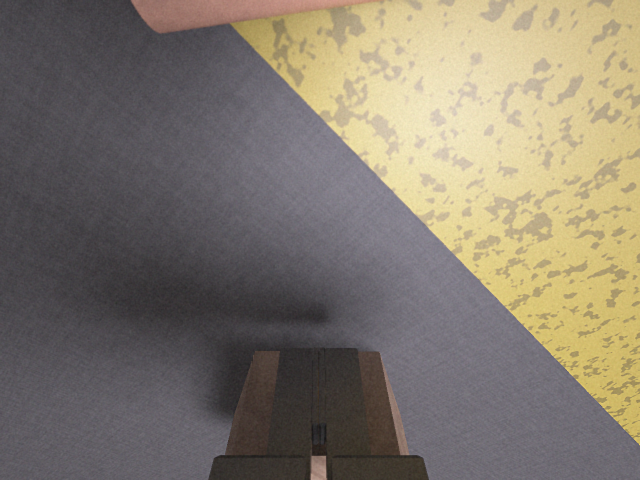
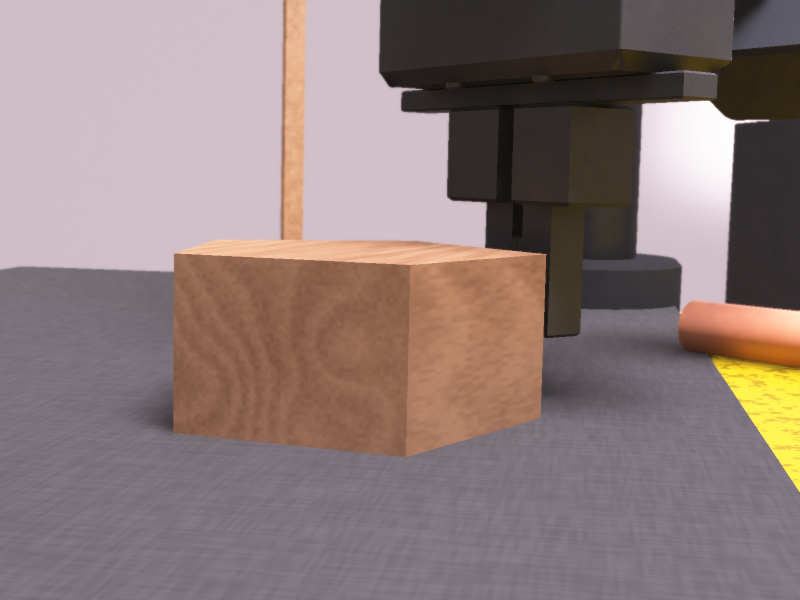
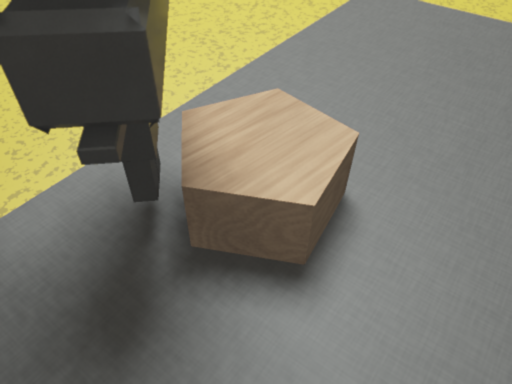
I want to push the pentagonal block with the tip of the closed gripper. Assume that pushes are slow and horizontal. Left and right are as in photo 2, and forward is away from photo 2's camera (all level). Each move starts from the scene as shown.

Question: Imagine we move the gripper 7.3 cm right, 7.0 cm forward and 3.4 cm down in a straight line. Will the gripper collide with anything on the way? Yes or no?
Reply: Yes

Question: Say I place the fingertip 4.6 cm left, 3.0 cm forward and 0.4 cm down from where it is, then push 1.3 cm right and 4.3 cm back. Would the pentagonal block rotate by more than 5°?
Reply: Yes.

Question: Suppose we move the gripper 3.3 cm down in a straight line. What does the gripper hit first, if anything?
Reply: The table

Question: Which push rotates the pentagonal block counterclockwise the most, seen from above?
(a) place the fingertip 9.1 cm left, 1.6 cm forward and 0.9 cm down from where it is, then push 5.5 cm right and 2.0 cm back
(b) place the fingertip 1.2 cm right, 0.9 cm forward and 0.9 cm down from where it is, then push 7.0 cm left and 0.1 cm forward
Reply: (b)

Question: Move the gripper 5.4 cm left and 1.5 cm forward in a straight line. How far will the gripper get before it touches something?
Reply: About 2.1 cm
